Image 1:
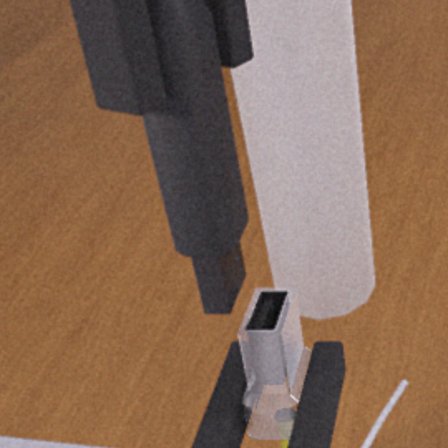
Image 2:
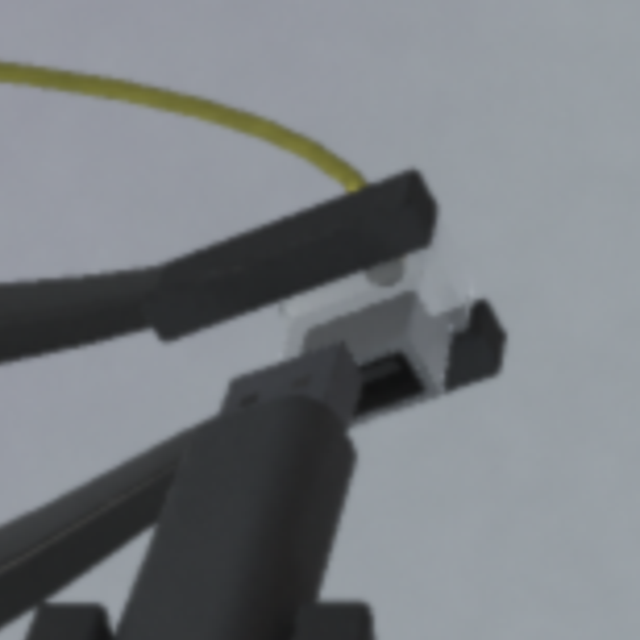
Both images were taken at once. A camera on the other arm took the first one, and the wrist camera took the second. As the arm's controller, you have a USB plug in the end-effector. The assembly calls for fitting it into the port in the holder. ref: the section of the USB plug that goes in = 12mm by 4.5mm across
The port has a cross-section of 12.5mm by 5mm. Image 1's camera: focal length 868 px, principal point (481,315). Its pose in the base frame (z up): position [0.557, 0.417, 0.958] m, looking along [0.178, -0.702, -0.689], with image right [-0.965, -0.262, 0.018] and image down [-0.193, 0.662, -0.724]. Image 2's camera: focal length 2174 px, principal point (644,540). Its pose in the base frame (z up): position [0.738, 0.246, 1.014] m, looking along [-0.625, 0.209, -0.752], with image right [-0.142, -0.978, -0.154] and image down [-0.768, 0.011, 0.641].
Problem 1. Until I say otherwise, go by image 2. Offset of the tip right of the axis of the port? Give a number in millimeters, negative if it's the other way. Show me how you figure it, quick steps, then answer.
Tip at (297,377), port at (356,392)
Gap along the axis ≈ 4.8 mm
Pushed straight in, it lands at (304,350)
Its miss has a component of 59.8 px left
Scale that way ≈ 10.55 px/mm
Offset = 59.8 / 10.55 = 5.7 mm
So: -5.7
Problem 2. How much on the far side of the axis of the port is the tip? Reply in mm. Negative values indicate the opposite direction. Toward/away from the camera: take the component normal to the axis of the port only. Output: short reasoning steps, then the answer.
Image 2: tip at (297,377), port at (356,392)
Image 1: tip at (226,294), port at (267,310)
Let g be the gap along the axis, d the offset away from image 2's camera, and s the offset to the right in image 2
s ≈ -5.7 mm
In image 2 it looks -0.1 mm out along the axis: 0.54 g + 0.84 d + 0.02 s = -0.1
In image 1 it looks 3.8 mm out along the axis: 0.84 g - 0.45 d + 0.3 s = 3.8
Solving: g = 4.9 mm, d = -3.1 mm
So: -3.1
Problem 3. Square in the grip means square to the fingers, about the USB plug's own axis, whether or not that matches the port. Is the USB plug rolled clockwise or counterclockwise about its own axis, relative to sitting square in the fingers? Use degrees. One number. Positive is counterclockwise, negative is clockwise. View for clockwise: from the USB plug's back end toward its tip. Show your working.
Across its tip, its midline runs from (241,396) to (354,358)
Square in the fingers, that would run from (234,376) to (361,378)
So it's rolled about 21° counterclockwise
So: 21
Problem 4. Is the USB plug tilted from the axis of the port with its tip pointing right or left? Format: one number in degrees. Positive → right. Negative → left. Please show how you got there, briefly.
Tip at (297,377)
30 mm back along its center line: (232,573)
If it were straight, that would be at (246,568)
The difference has a component of 12.1 px left
At about 12.32 px/mm, that's 12.1 / 12.32 = 1.0 mm
Its back end leans asin(1.0 / 30) = 2° that way, so its tip points right
So: 2
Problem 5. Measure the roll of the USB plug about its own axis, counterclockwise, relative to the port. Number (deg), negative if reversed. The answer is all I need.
-1
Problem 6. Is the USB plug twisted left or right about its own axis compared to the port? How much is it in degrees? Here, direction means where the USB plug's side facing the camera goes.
right, 1°
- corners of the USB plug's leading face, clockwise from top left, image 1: (222,275), (247,275), (230,315), (203,315)
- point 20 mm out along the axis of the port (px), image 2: (329,511)
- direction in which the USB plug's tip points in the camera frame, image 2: [0.05, -0.60, 0.80]
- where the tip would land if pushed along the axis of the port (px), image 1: (230,317)
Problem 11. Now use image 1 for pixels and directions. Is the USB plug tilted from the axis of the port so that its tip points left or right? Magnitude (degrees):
right, 1°
